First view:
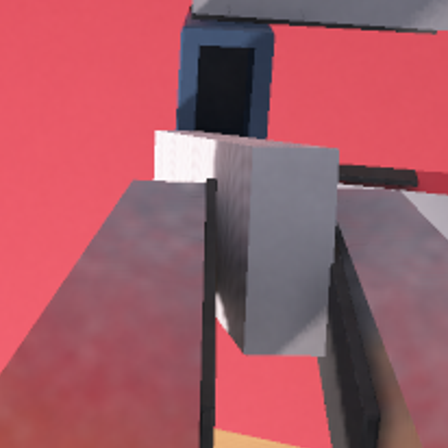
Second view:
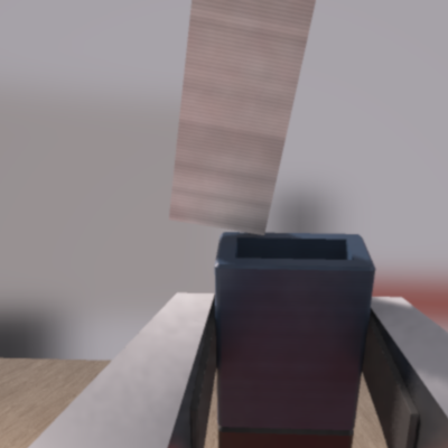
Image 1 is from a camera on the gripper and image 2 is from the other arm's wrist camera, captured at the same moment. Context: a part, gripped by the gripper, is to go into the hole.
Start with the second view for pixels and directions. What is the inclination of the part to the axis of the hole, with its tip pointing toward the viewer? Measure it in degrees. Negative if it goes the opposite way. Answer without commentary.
-7
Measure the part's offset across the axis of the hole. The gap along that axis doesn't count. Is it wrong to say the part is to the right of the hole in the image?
Yes
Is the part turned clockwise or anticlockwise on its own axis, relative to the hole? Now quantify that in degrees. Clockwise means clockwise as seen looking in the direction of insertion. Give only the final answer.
1° anticlockwise
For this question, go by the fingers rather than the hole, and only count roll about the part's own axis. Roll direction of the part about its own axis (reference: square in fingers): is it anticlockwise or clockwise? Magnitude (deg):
0°
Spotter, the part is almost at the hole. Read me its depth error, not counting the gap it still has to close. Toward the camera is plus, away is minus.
-6 mm
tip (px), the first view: [174, 180]
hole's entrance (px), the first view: [223, 104]
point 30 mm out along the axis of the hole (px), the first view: [224, 144]
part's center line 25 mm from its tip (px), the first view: [193, 192]
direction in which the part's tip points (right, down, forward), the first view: [-0.06, -0.13, 0.99]
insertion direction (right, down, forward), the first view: [0.07, -0.29, 0.95]
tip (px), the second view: [218, 218]
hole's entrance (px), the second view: [292, 248]
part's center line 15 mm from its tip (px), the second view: [234, 116]
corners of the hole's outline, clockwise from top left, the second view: [237, 237], [346, 239], [354, 260], [234, 257]
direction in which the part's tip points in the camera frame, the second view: [-0.16, 0.79, 0.59]
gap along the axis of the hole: 2 mm
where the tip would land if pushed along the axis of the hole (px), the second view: [218, 231]
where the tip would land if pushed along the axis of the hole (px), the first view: [174, 177]
